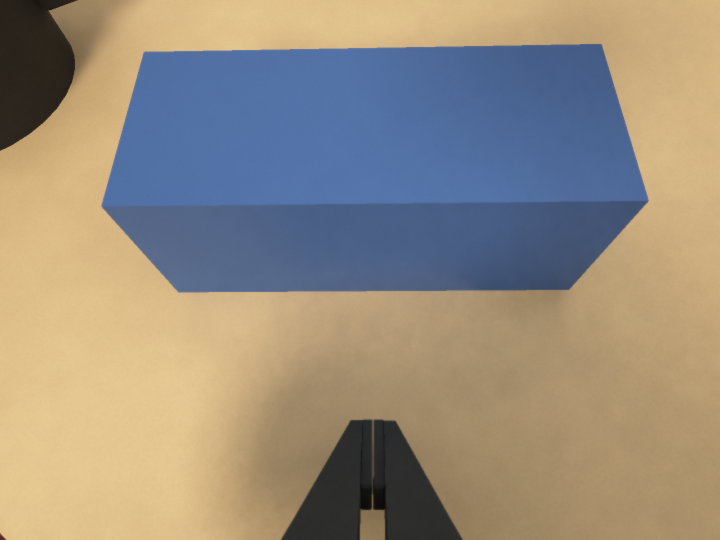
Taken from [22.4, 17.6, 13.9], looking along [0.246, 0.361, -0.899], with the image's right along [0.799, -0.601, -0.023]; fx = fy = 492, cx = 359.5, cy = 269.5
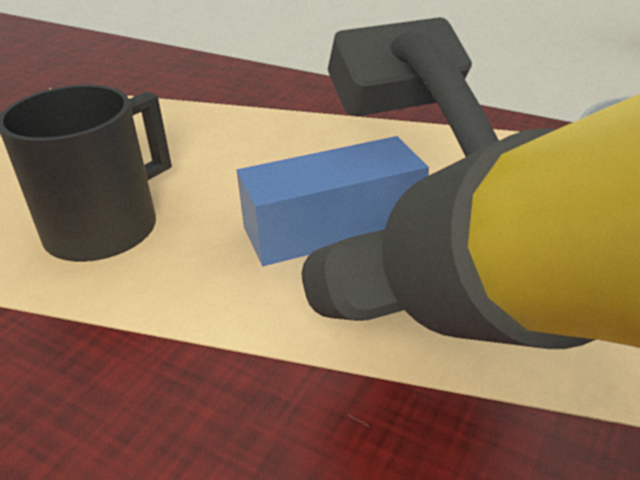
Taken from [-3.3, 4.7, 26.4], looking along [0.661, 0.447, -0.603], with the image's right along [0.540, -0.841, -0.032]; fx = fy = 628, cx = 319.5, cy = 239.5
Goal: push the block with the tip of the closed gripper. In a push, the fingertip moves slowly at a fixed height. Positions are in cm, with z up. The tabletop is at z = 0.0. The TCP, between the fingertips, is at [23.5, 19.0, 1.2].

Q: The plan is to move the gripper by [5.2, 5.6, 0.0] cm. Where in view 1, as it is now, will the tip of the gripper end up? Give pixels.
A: [395, 177]

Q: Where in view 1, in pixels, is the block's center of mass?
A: [371, 179]

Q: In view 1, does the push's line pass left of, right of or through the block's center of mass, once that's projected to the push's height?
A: Right of it

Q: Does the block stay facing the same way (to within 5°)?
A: No.

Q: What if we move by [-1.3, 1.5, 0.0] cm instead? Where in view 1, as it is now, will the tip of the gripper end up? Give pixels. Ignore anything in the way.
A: [297, 412]

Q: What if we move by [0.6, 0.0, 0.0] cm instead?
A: [392, 413]
